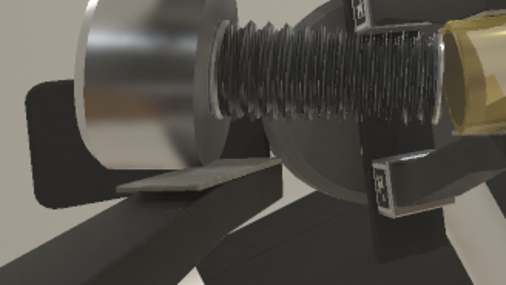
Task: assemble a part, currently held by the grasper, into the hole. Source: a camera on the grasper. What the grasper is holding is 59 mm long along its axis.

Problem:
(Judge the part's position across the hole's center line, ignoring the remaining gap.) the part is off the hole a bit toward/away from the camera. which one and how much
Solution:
away, 3.6 mm

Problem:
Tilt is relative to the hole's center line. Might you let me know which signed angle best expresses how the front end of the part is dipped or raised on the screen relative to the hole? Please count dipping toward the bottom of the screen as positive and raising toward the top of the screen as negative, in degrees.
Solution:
+10°

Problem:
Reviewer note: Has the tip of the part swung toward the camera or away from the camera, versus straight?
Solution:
The tip has swung 5° toward the camera.
